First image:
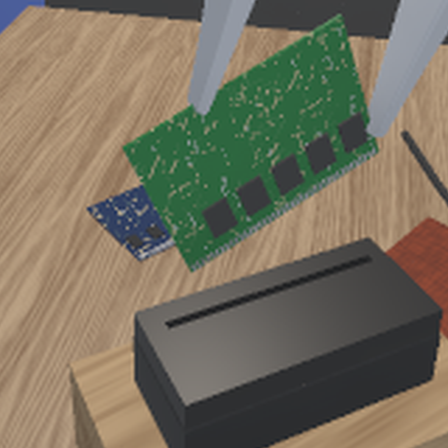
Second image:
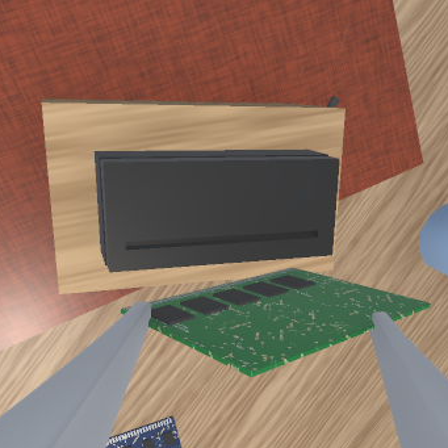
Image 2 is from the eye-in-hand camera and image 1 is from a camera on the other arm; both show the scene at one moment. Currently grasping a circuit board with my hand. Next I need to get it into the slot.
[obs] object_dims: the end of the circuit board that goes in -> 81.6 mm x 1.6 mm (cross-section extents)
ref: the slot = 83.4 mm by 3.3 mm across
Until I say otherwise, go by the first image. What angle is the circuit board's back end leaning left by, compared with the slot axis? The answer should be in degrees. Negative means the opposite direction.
17
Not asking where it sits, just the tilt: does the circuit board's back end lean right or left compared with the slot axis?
Left
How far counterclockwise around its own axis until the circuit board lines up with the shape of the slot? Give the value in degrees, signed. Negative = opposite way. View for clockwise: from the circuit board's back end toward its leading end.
0
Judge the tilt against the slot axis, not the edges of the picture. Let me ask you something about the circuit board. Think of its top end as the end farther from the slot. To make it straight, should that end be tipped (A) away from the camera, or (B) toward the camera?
A
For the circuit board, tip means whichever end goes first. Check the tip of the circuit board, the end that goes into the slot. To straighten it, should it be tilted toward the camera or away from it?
Toward the camera
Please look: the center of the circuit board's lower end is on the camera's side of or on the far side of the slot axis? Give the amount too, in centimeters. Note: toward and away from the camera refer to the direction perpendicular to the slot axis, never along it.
1.62 cm to the far side
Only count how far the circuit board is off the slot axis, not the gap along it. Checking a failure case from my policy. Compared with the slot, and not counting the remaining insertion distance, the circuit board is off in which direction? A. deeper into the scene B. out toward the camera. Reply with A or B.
A
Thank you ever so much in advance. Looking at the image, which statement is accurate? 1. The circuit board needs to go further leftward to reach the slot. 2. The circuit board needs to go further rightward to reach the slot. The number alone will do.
1
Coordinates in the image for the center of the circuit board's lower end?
[286, 210]
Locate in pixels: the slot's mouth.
[273, 290]
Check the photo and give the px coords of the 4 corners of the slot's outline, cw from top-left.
[165, 322], [367, 255], [373, 260], [169, 328]
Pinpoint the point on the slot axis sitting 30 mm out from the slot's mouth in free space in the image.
[277, 222]
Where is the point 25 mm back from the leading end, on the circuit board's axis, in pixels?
[268, 165]
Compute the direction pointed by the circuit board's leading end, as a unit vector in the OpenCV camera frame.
[0.33, 0.73, 0.60]
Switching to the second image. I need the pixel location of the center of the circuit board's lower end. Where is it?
[217, 287]
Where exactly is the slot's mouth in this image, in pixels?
[227, 239]
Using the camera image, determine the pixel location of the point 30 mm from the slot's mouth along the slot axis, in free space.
[251, 259]
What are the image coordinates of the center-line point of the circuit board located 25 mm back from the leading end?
[261, 302]
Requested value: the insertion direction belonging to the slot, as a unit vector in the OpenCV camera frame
[-0.33, -0.32, 0.89]
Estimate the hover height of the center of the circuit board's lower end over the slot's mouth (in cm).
2.31
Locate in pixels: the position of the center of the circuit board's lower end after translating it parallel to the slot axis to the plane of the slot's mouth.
[201, 269]
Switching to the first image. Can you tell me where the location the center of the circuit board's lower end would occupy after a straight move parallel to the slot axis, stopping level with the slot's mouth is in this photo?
[283, 260]
